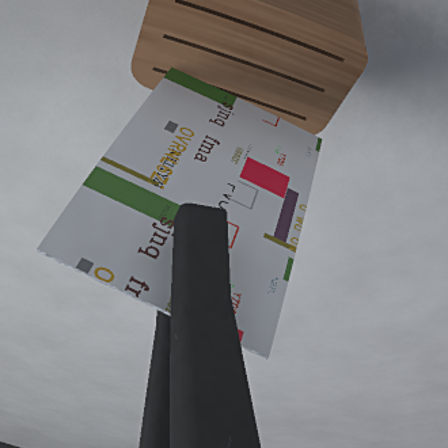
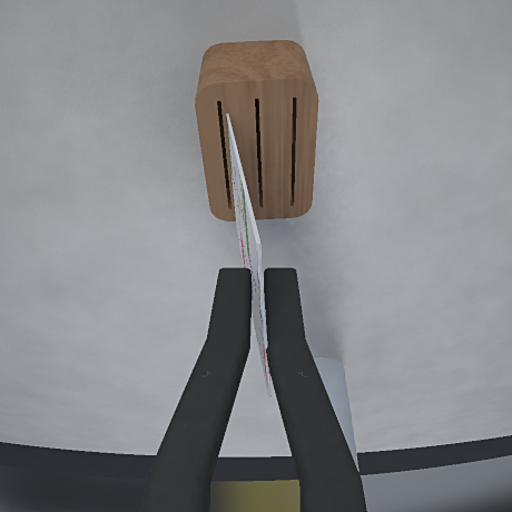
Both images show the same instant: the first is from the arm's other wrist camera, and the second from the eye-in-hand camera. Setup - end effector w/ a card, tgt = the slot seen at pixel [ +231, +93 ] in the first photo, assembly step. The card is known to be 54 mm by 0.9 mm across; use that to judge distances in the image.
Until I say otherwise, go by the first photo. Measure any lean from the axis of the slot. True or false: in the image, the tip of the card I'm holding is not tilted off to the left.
True
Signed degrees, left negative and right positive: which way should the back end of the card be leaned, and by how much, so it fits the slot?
+10°
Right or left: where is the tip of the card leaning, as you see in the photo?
right
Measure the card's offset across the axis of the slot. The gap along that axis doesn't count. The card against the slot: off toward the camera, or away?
toward the camera
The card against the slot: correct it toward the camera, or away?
away
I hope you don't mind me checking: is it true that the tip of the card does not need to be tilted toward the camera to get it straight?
No
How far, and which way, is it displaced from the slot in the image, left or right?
5.3 mm right
